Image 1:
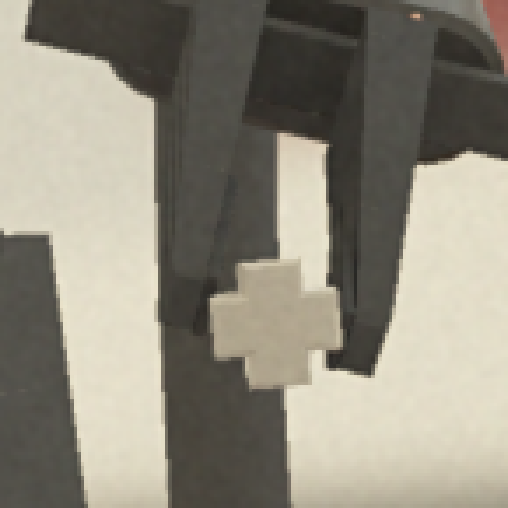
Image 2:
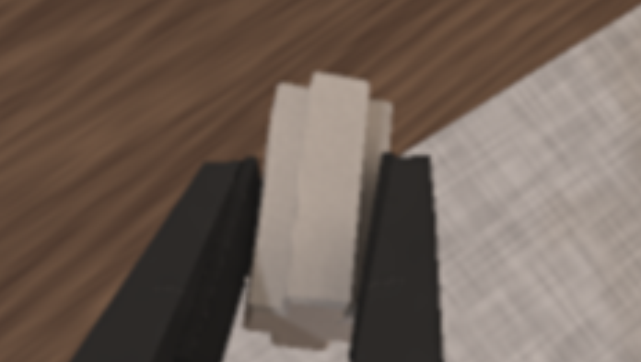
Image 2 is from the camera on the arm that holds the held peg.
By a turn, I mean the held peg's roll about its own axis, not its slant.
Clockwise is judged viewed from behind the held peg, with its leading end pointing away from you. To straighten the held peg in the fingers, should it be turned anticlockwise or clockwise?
anticlockwise
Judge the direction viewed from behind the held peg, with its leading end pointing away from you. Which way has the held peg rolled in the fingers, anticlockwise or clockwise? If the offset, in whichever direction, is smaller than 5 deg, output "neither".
clockwise
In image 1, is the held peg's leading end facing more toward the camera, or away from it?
toward
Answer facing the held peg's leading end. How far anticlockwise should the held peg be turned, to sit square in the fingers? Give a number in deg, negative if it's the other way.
-19
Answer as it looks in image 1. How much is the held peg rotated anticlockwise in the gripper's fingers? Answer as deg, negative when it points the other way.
19
